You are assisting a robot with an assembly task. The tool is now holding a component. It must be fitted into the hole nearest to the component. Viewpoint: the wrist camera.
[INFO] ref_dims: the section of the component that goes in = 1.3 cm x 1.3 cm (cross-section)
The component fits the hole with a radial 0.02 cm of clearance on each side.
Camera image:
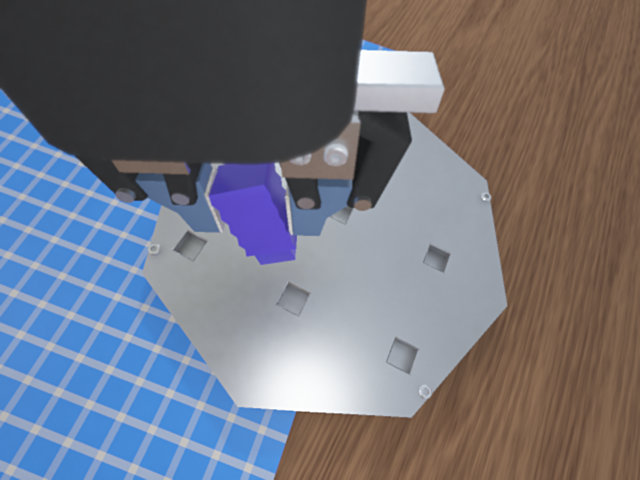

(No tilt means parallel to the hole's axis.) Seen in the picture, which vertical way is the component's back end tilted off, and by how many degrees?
Up, 17.5°
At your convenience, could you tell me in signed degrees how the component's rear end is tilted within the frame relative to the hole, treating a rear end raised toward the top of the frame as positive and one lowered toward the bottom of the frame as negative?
+17.5°
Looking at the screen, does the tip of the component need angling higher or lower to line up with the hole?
Higher
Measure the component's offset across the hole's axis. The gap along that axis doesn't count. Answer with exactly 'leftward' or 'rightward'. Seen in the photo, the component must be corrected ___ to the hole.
rightward
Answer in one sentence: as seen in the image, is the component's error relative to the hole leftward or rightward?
Its error is leftward.
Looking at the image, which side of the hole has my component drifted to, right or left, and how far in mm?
Left, 7.4 mm
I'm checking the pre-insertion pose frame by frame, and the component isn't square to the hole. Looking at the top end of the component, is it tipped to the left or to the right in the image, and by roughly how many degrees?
To the left, about 19.6°
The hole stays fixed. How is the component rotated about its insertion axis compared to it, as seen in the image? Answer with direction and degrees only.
counterclockwise 27.5 degrees
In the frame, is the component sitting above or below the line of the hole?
Above
